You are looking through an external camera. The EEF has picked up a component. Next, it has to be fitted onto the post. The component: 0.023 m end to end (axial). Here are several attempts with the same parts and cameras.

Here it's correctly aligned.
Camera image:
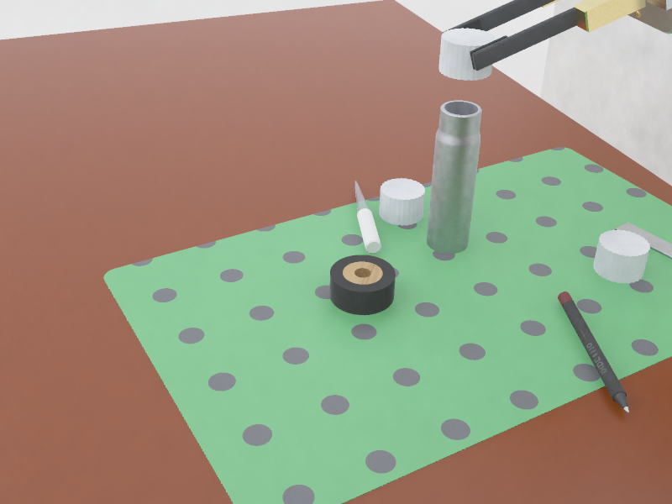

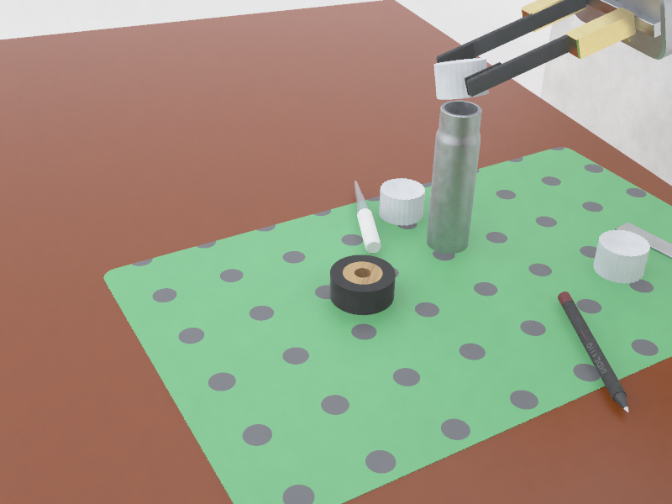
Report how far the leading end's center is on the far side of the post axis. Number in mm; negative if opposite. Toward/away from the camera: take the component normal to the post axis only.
2.2
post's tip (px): (461,108)
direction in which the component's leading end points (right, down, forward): [0.12, 0.96, 0.27]

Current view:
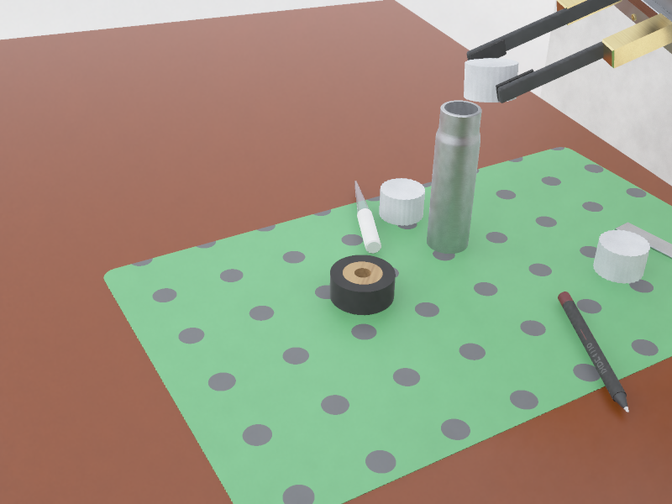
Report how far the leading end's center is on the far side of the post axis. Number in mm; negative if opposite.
-1.1
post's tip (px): (461,108)
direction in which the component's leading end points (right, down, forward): [0.02, 0.93, 0.38]

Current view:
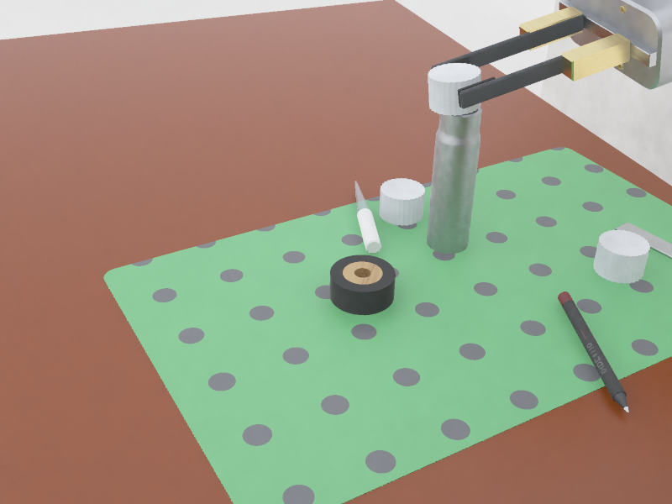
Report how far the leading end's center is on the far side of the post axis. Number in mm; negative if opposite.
-4.6
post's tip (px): (461,108)
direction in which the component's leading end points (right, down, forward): [0.10, 0.84, 0.54]

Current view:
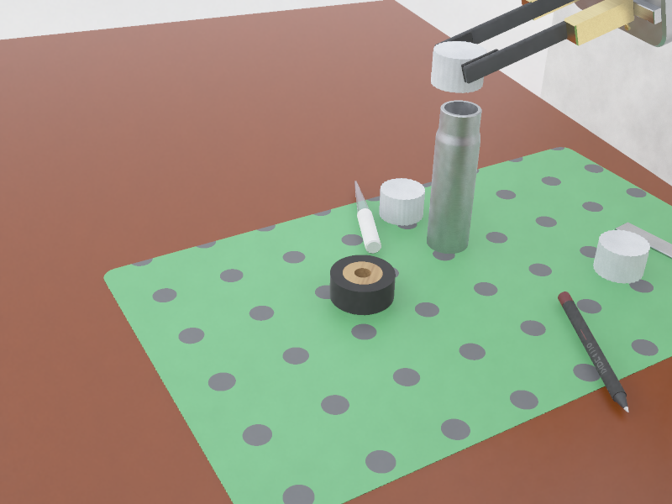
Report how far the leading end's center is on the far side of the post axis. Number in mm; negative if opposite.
2.2
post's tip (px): (461,108)
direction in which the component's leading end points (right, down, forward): [-0.01, 0.84, 0.55]

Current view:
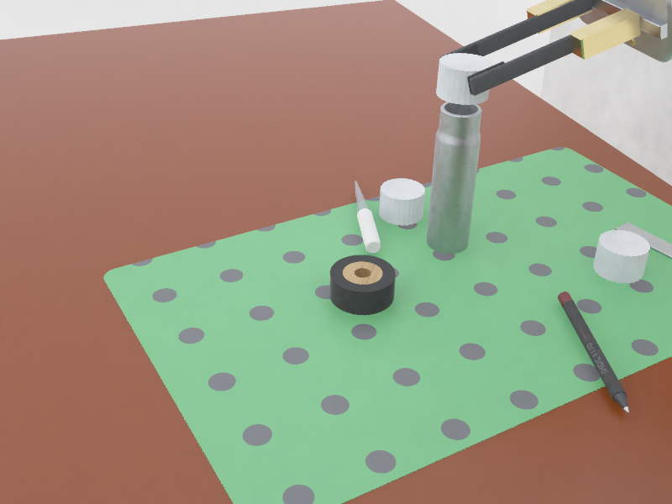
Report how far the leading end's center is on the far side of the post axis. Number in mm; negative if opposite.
-2.3
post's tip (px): (461,108)
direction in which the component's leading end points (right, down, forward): [-0.03, 0.84, 0.54]

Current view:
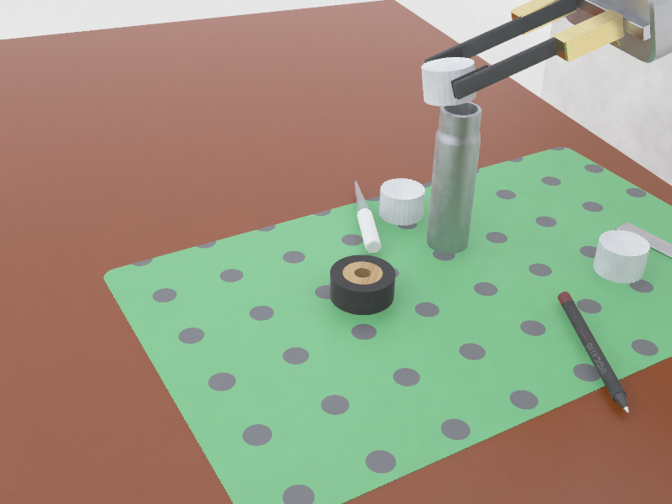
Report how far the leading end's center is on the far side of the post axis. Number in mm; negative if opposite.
-5.3
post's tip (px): (461,108)
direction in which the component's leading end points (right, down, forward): [0.12, 0.88, 0.45]
